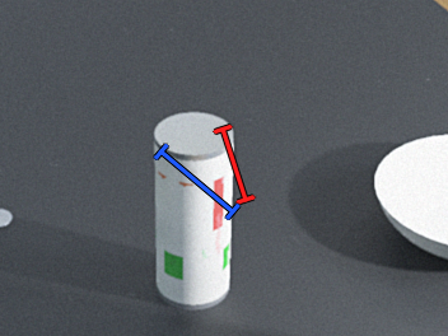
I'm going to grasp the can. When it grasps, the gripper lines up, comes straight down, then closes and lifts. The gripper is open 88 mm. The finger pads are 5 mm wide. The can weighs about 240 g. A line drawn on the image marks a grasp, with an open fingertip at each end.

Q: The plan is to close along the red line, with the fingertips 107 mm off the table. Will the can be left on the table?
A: Yes
